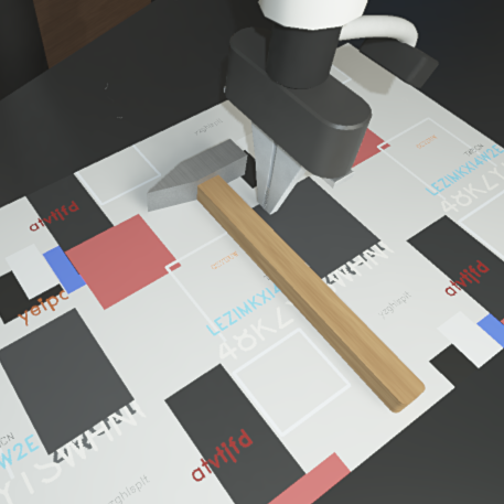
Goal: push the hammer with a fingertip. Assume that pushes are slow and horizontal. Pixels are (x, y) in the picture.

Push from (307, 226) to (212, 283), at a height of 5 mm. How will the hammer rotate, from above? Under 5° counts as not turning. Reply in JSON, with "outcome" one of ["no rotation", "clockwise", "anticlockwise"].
{"outcome": "clockwise"}

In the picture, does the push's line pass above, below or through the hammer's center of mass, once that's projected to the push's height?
Below it

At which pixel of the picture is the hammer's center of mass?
(213, 187)

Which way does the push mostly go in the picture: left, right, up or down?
left
